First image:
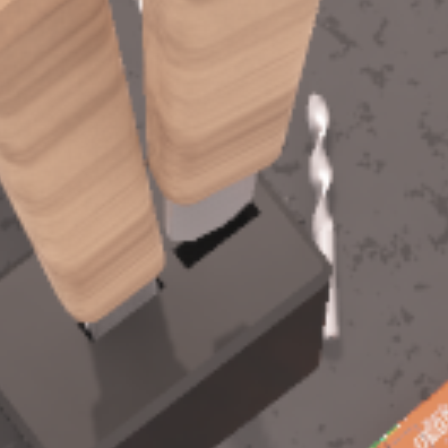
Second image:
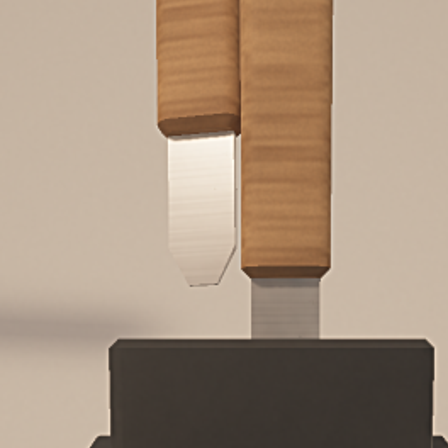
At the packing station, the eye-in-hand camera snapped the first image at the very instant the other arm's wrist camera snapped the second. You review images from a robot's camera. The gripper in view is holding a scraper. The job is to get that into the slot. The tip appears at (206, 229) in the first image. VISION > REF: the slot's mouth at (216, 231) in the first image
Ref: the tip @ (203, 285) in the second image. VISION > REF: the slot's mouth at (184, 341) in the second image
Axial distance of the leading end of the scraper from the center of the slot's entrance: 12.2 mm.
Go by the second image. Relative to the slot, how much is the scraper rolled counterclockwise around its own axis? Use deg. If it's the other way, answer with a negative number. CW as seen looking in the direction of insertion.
-10
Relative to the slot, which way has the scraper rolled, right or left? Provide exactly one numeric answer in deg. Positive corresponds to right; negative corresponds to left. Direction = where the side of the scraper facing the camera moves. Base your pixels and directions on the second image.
-10
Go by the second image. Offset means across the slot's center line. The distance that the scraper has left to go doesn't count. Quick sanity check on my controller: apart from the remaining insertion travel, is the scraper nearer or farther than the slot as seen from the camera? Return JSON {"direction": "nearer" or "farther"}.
{"direction": "farther"}
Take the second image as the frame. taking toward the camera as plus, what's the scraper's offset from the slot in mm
-2.8 mm
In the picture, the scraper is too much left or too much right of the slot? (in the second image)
Too much right
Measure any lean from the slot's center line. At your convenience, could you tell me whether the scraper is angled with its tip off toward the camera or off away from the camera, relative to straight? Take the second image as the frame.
Toward
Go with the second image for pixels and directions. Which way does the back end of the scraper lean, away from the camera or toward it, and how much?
Away from the camera, 7 degrees.
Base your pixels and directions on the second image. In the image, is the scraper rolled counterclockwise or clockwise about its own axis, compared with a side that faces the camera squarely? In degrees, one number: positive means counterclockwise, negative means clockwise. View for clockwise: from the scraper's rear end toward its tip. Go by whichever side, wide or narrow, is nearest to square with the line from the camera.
-14
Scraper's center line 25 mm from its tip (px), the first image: (212, 174)
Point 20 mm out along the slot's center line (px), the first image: (211, 180)
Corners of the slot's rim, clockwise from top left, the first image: (171, 250), (246, 193), (261, 213), (187, 270)
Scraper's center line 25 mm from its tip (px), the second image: (202, 170)
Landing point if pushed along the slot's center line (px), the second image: (203, 341)
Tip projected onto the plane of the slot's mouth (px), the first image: (209, 258)
